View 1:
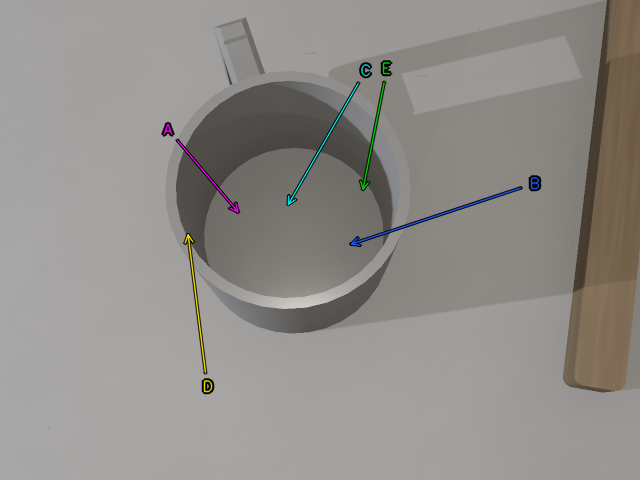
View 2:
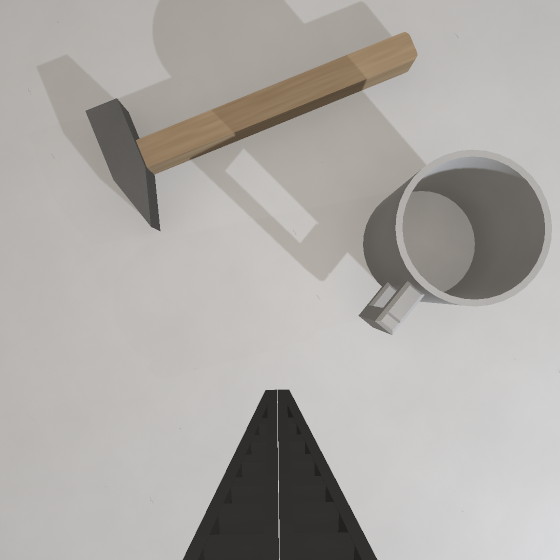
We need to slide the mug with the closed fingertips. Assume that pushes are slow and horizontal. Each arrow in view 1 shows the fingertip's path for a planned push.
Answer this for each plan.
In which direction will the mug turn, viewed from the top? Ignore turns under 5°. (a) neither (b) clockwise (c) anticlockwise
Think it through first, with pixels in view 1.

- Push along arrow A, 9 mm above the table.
Center of mass: (287, 203)
Path: (177, 140) to (237, 211)
Looking along the push, its line passes 14 mm right of the center of mass.
Pushing on the right turns it counterclockwise.
Answer: c
